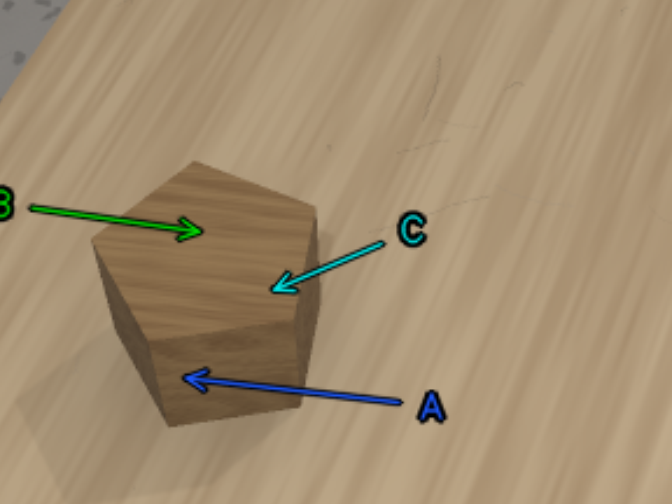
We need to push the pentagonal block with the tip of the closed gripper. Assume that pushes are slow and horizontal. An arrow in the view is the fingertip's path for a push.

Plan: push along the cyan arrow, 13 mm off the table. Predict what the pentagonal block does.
It slides along with almost no turn.
